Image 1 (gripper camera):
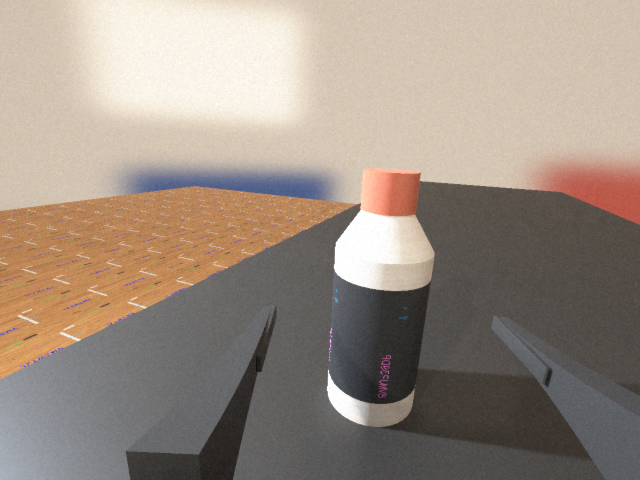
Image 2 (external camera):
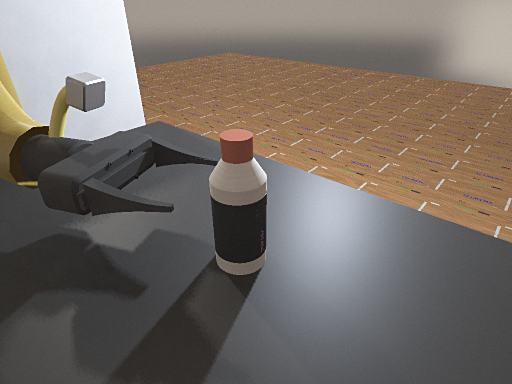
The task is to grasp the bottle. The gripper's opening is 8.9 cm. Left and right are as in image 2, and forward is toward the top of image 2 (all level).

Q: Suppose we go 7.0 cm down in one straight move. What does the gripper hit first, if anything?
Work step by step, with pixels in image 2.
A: Path of the gripper's tip: [197, 182] to [203, 239]
Height above the table: 7.7 cm to 0.7 cm
After 5.2 cm, the body of the gripper hits the table at [102, 223].
Answer: The table
